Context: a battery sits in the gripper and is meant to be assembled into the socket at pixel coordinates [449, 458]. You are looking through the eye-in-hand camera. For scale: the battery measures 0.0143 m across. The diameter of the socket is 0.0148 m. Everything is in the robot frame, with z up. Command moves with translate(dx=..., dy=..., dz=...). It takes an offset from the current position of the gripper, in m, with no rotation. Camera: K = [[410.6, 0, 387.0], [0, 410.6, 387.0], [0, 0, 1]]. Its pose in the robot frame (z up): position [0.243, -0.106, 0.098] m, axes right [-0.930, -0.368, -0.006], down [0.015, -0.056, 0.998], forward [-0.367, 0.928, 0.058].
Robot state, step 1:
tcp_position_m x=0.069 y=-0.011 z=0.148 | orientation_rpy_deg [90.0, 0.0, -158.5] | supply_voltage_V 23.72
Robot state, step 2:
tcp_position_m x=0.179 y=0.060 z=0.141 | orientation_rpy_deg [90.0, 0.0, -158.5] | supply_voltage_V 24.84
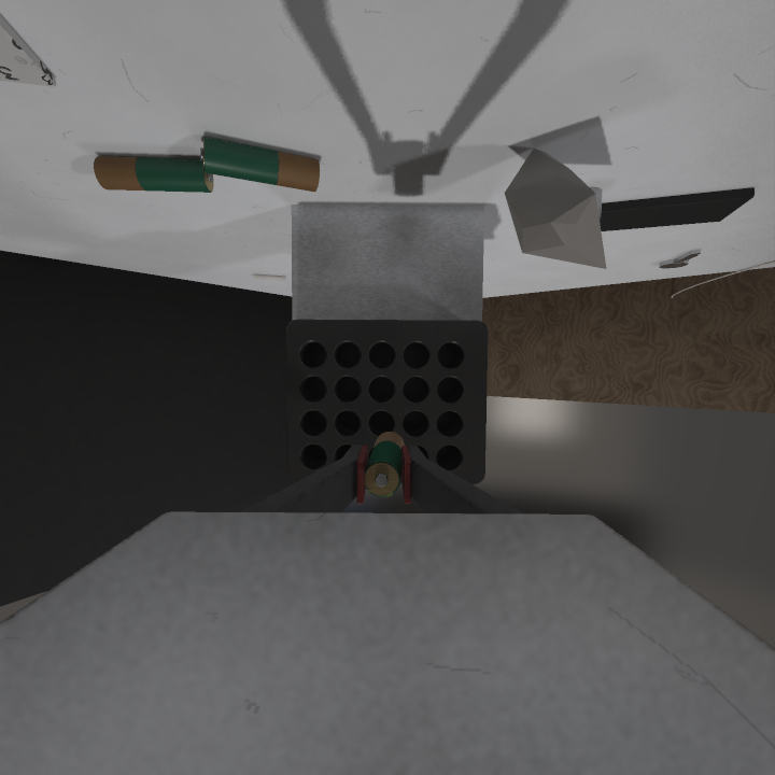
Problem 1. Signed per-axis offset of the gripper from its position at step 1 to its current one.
x=0.110 y=0.071 z=-0.007

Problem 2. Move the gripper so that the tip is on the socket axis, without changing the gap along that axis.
translate(dx=-0.032, dy=-0.013, dz=0.013)

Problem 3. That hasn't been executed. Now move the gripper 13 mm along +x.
translate(dx=0.013, dy=0.000, dz=0.000)
